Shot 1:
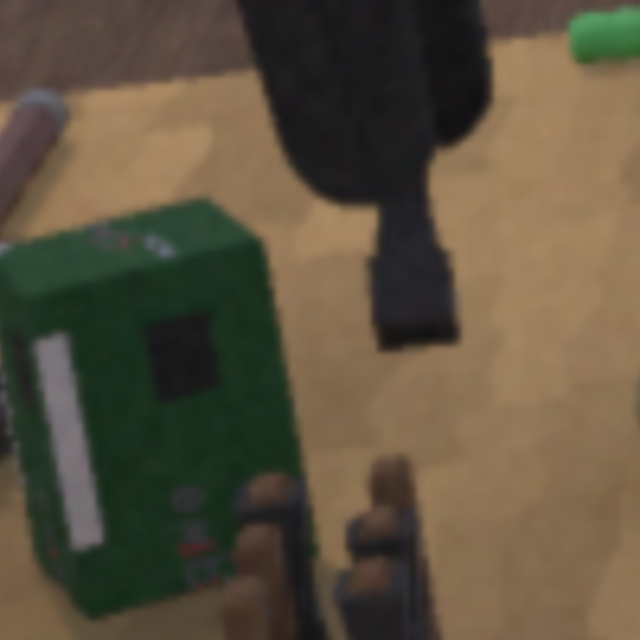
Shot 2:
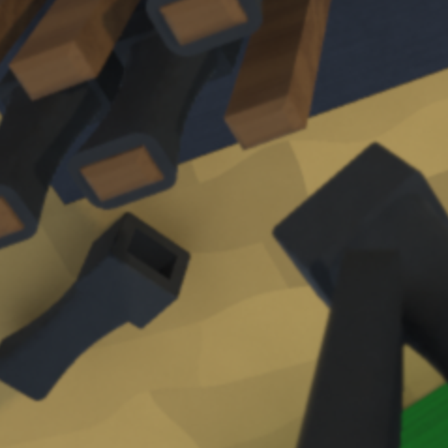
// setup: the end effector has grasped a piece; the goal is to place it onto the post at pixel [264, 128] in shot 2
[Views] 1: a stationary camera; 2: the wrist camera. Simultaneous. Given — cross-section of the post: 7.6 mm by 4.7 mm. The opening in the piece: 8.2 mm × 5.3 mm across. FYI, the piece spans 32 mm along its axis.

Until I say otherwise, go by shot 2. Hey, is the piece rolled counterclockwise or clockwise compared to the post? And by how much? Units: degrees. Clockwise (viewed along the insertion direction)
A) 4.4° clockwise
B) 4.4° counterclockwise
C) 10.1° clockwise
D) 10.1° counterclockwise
B
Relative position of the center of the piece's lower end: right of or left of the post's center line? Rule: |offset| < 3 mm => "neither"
Right
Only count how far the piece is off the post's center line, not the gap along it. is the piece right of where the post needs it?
yes
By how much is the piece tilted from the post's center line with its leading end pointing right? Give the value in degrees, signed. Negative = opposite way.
-27.6
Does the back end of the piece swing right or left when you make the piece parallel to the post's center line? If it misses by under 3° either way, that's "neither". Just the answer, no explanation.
Left
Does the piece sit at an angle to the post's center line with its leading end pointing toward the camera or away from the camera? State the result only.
Away
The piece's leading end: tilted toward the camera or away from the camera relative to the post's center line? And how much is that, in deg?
Away, 19.8°
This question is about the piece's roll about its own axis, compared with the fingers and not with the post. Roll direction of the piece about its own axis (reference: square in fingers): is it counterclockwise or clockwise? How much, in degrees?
Counterclockwise, 29.5°
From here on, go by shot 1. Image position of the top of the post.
(388, 464)
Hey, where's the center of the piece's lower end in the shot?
(417, 334)
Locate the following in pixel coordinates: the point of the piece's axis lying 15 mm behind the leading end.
(405, 217)
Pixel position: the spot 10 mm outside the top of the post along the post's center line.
(374, 386)
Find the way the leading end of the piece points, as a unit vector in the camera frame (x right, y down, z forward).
[0.15, 0.93, -0.32]
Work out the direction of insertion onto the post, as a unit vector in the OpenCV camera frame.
[0.12, 0.96, 0.25]
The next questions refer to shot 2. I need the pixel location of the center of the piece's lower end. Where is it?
(347, 218)
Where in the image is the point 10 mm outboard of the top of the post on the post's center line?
(248, 188)
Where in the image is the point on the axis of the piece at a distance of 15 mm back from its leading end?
(426, 286)
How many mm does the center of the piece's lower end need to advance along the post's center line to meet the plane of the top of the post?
13.0 mm
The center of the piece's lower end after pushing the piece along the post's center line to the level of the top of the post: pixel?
(356, 138)
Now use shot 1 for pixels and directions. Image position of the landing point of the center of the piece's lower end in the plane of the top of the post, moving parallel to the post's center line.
(434, 434)
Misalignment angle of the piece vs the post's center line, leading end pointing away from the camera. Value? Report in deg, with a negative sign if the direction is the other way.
-33.3
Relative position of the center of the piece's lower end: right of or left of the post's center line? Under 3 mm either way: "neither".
Right
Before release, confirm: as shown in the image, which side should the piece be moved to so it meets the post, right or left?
Left
